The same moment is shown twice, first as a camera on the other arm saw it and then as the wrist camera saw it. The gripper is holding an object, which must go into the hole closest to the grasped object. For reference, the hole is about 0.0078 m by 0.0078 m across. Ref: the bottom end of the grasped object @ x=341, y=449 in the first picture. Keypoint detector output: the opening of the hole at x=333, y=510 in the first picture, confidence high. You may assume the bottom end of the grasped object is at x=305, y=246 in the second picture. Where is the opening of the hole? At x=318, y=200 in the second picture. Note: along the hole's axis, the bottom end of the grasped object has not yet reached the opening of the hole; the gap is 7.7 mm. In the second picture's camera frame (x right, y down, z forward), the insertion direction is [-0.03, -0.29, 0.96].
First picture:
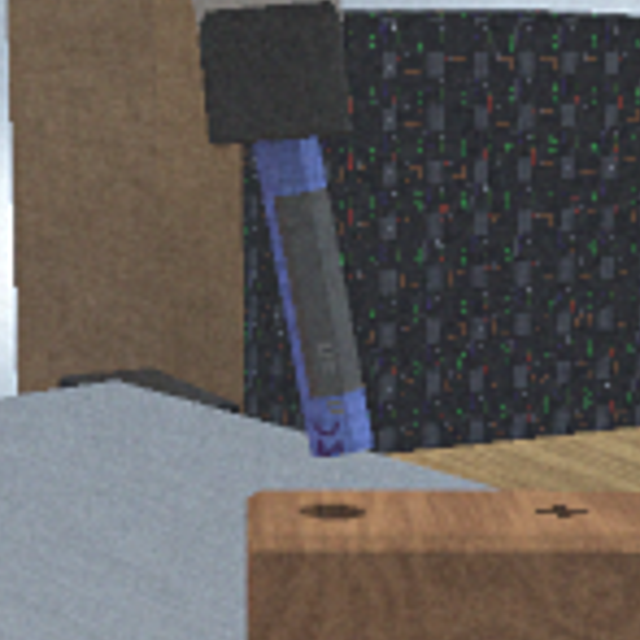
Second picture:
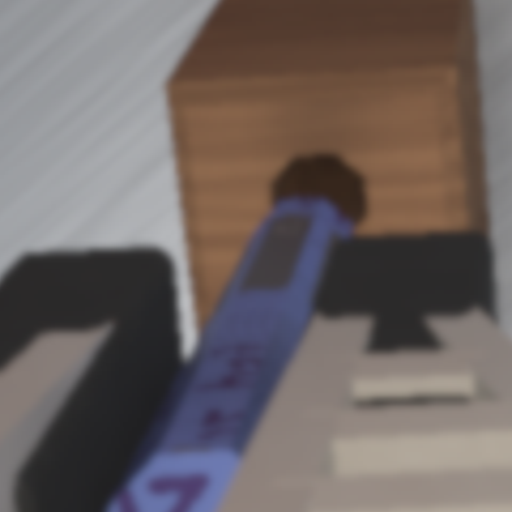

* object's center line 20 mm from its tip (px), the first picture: x=312, y=287
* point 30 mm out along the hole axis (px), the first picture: x=335, y=266
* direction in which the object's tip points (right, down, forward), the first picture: [0.20, 0.95, 0.22]
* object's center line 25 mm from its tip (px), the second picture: x=276, y=324
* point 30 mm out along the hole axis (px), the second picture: x=272, y=361
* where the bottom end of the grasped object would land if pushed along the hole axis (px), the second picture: x=315, y=211
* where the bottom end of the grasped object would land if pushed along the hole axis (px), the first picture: x=340, y=511

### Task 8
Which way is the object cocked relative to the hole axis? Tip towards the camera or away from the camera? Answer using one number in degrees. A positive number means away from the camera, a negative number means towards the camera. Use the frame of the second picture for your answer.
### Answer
11

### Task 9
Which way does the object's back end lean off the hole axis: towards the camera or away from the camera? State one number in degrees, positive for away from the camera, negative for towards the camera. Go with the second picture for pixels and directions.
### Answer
-11

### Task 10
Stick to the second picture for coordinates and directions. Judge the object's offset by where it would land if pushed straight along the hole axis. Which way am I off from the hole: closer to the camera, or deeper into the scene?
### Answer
Deeper into the scene.

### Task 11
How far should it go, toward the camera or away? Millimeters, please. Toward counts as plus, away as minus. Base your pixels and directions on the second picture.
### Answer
+1.0 mm

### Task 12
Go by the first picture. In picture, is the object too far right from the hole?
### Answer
Yes

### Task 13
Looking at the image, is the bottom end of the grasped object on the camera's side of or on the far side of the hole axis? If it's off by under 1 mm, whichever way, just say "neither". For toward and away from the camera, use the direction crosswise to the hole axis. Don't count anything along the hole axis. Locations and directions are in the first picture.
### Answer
neither
